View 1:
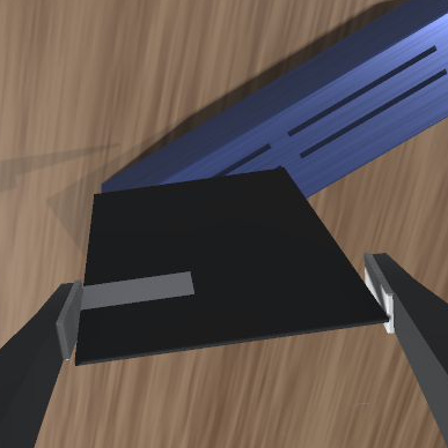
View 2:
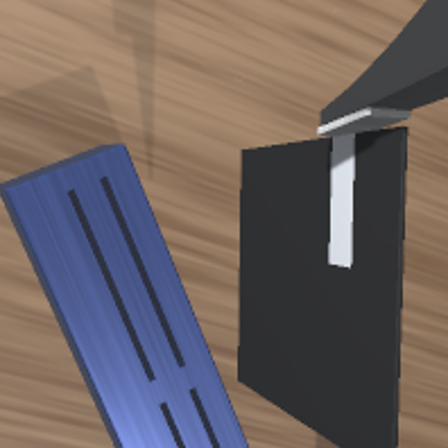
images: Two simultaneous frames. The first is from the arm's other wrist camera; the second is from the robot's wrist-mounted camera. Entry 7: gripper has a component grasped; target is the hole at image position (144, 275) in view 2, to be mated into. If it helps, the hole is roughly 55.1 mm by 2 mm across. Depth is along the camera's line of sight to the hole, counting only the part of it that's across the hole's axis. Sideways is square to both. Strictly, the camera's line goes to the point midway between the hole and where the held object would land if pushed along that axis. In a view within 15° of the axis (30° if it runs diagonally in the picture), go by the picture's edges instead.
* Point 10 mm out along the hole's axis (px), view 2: [151, 279]
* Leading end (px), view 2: [240, 266]

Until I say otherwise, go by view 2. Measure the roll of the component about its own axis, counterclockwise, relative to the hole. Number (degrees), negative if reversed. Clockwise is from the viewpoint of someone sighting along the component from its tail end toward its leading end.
-23.2

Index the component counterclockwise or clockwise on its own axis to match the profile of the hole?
Counterclockwise
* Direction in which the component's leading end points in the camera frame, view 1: [-0.05, -0.35, 0.94]
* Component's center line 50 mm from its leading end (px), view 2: [316, 285]

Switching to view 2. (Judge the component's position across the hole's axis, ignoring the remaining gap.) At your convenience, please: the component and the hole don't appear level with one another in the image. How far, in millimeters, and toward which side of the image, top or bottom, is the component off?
Toward the top, 5.7 mm

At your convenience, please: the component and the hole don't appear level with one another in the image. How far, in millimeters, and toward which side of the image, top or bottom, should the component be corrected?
Toward the bottom, 5.7 mm

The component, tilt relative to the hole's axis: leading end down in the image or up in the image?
Down
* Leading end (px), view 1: [189, 182]
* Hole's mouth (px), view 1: [199, 187]
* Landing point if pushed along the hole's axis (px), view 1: [175, 147]
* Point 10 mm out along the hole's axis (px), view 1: [203, 196]
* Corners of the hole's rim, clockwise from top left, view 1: [129, 225], [267, 143], [270, 148], [132, 229]

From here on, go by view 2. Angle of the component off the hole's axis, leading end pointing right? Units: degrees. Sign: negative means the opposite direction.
0.8
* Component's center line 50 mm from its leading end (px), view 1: [208, 255]
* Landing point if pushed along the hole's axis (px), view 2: [199, 251]
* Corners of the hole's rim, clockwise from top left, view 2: [100, 180], [107, 177], [185, 363], [178, 366]

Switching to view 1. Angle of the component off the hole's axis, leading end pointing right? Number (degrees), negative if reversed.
2.3

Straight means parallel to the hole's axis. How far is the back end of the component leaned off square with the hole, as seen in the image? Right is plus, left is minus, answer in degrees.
-2.3°
